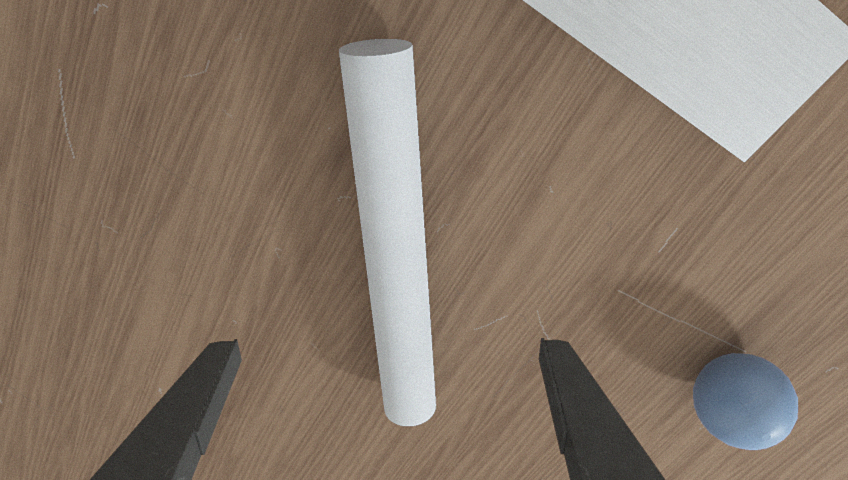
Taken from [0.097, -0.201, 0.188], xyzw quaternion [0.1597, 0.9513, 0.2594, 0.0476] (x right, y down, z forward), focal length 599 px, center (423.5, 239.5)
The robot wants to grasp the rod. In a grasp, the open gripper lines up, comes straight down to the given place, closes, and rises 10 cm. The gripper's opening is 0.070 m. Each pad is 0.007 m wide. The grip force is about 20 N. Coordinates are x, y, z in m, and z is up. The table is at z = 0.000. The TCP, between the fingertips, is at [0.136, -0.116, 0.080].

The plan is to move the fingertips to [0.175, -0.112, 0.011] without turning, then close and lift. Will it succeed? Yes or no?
No

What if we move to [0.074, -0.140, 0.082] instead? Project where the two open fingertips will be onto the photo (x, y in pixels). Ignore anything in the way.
[462, 187] and [824, 184]

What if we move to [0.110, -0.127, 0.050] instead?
[341, 220] and [609, 218]

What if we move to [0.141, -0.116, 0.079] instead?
[221, 350] and [515, 349]
